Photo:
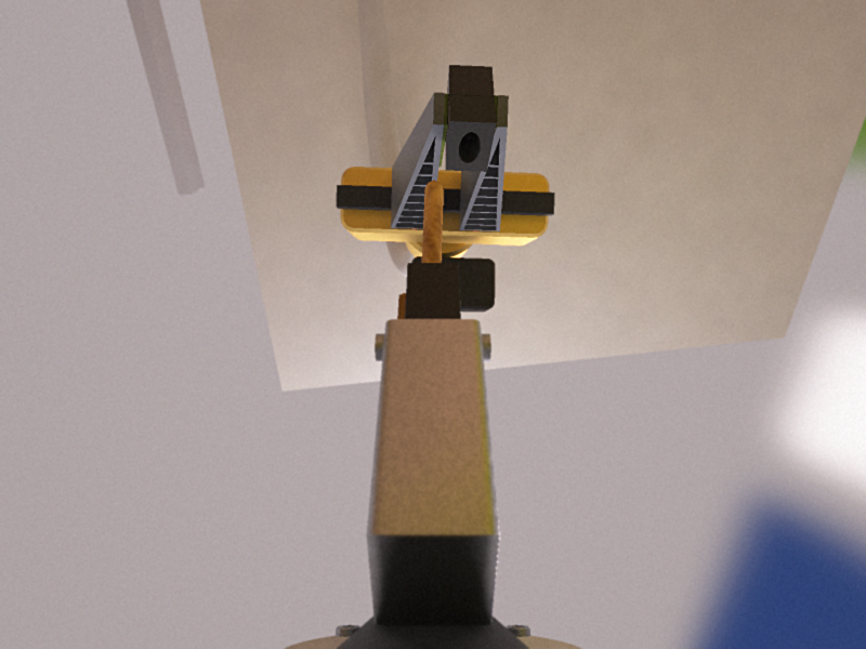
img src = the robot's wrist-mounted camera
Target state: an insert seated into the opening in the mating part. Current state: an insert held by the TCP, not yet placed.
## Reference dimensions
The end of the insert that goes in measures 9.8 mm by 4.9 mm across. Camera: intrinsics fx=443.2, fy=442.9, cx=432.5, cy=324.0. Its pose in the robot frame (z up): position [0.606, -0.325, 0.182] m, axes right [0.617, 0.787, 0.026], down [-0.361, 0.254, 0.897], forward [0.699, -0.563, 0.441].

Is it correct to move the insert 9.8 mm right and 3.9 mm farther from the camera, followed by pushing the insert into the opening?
No. Swing the insert's back end 7° closer to the camera, pivoting on its tip. Roll it 2° clockwise, as seen from its back end. Then make that move, and push it straight in.
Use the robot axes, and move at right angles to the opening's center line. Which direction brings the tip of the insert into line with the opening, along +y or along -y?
+y
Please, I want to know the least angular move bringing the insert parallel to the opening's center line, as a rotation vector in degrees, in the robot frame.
[-5, -5, -1]
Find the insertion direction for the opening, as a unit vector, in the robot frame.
[0.63, -0.47, -0.62]
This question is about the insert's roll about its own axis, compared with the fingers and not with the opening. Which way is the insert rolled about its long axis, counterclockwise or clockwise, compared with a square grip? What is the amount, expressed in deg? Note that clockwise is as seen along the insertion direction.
0°
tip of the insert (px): (434,190)
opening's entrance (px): (469,148)
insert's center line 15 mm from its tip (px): (432,241)
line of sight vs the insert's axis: 54°
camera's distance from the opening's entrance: 13.8 cm
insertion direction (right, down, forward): [0.01, -0.90, 0.44]
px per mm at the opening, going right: 3.5
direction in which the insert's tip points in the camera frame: [0.03, -0.95, 0.32]
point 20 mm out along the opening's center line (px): (471,202)
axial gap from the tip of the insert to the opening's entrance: 19.1 mm
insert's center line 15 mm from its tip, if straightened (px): (433,237)
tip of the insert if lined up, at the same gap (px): (471,199)
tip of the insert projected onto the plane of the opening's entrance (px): (434,138)
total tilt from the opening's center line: 7°
